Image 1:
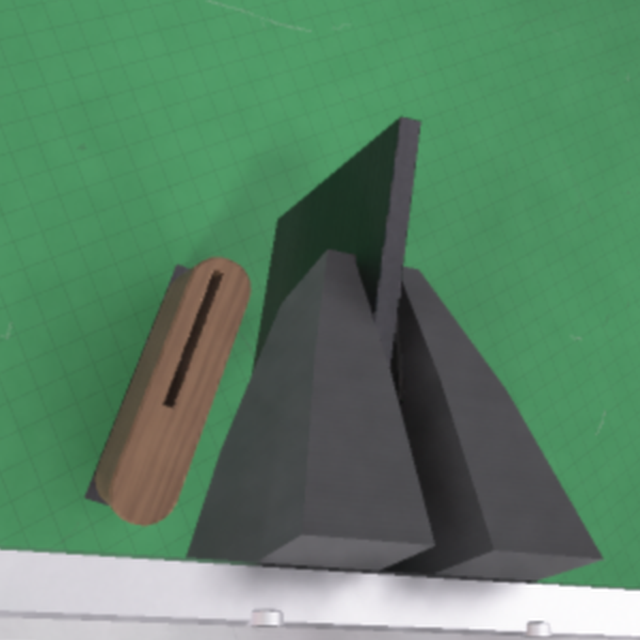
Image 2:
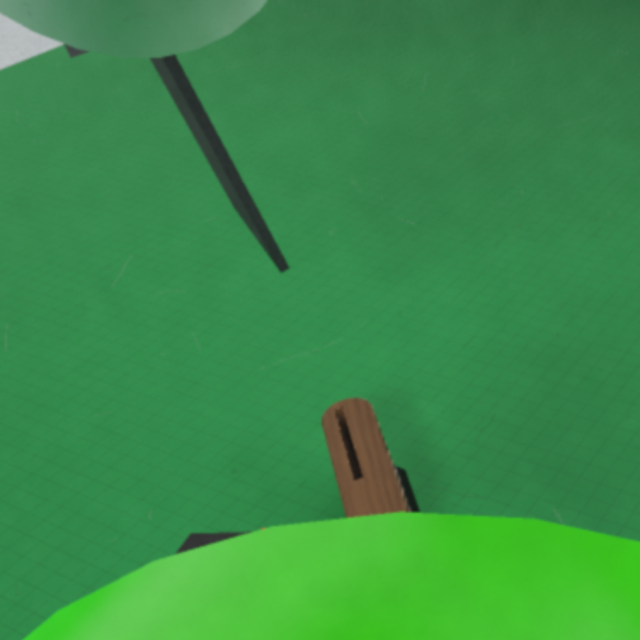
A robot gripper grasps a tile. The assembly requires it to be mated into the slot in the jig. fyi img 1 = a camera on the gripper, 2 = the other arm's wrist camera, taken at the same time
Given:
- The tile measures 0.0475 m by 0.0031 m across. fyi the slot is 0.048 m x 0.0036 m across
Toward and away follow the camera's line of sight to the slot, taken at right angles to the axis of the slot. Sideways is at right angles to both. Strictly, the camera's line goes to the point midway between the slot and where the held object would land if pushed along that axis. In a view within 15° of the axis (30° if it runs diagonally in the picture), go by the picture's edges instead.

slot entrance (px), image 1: (194,336)
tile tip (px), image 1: (267,315)
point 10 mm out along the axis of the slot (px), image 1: (201,334)
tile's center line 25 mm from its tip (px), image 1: (288,310)
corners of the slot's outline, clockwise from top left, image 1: (214,268), (223,272), (173,408), (163,404)
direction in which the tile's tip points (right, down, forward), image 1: [-0.25, 0.20, 0.95]
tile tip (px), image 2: (260,237)
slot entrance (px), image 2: (347,441)
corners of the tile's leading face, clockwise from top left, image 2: (234,208), (242,203), (290,268), (281,273)
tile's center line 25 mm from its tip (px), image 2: (217,157)
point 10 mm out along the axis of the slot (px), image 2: (339,421)
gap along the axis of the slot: 83 mm
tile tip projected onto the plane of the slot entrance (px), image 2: (347,441)
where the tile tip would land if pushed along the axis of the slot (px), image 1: (194,336)
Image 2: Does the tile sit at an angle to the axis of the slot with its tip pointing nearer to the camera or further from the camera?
further
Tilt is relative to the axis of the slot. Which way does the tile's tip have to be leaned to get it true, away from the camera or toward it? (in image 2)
Toward
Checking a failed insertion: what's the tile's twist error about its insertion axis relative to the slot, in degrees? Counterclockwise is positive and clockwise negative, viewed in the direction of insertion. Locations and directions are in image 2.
11°
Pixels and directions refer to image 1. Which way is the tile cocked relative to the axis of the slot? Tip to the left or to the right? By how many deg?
7° right
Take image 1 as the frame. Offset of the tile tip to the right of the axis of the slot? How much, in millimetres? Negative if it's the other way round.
0
